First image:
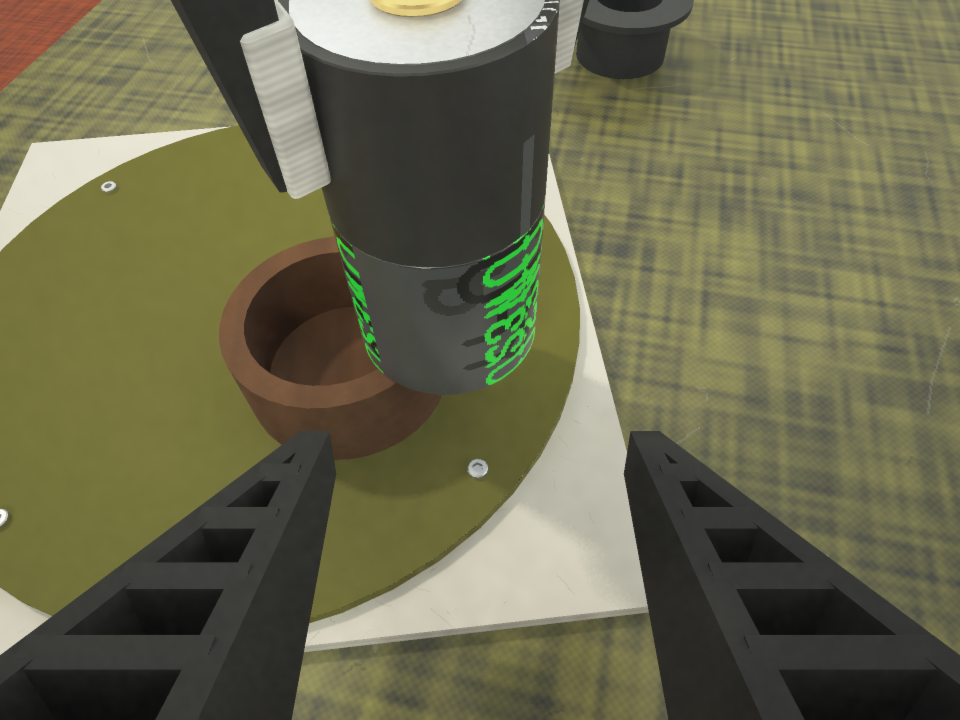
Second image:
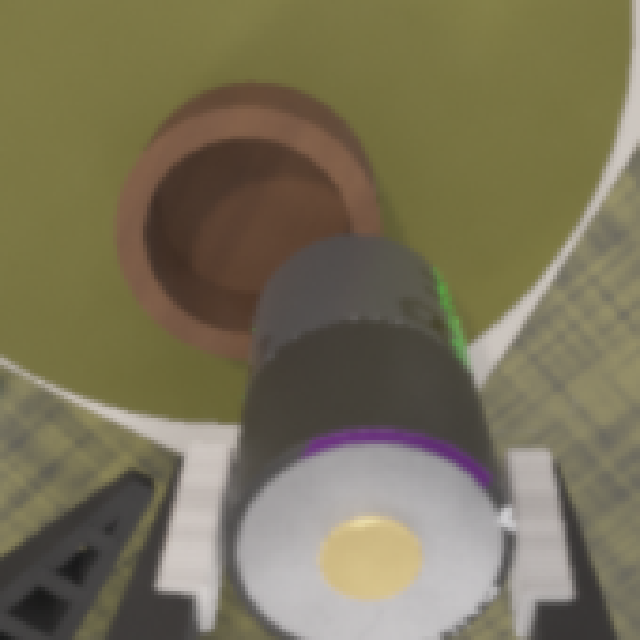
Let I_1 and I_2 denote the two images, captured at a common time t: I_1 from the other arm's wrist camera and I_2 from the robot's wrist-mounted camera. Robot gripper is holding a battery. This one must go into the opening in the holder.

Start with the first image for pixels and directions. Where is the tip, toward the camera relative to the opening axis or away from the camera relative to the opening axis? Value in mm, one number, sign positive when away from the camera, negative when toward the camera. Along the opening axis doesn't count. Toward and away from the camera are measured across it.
-8.3
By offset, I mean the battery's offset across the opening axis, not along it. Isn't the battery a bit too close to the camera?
Yes
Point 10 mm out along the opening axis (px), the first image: [319, 278]
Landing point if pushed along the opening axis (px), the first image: [449, 323]
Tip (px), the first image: [449, 323]
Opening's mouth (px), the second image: [247, 239]
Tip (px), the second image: [355, 328]
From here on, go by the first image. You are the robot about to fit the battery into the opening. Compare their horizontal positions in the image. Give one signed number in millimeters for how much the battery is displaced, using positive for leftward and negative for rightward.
-21.7 mm
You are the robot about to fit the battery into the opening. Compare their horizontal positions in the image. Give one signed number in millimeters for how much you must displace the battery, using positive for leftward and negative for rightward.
+21.7 mm
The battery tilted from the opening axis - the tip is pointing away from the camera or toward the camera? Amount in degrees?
0°
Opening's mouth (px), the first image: [331, 313]
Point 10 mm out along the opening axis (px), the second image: [242, 261]
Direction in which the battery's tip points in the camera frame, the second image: [0.02, -0.30, 0.95]
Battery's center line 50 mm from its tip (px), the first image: [425, 80]
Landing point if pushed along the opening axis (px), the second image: [355, 327]
